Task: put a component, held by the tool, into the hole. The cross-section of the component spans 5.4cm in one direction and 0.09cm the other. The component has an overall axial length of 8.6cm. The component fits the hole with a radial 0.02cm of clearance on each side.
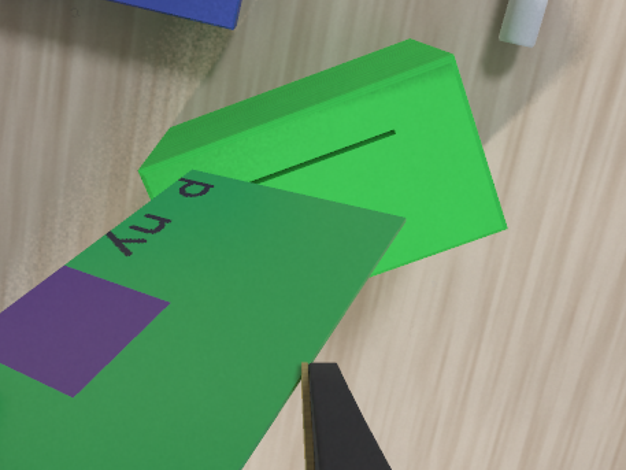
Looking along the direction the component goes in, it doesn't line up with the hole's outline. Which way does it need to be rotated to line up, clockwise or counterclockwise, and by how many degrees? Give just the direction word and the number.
counterclockwise 20

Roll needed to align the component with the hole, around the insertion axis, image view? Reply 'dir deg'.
ccw 20

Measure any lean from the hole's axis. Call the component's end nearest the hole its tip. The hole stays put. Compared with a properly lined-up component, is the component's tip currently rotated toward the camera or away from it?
The tip is rotated 12° toward the camera.

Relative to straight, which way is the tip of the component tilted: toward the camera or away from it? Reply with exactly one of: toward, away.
toward

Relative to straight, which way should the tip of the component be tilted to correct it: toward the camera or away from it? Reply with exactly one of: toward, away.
away

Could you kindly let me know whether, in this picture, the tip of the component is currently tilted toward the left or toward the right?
The tip is tilted toward the right.

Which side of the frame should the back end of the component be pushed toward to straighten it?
Right

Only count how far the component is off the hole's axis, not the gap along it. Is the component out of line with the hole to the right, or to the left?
left

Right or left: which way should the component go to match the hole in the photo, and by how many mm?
Right, 1.4 mm
